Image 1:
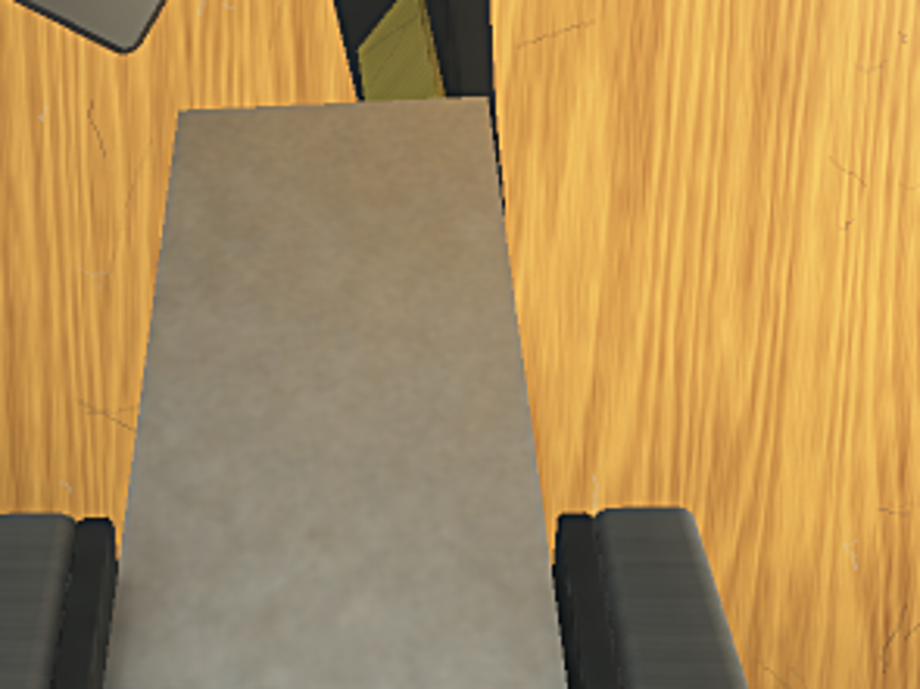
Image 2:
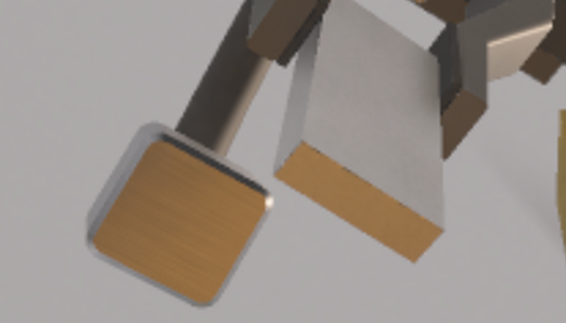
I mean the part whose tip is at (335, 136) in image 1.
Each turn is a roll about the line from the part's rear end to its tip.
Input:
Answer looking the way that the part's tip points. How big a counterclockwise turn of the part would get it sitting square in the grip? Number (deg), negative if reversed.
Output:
-3
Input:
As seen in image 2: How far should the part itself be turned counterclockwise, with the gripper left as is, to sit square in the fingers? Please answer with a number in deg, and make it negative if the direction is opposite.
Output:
3
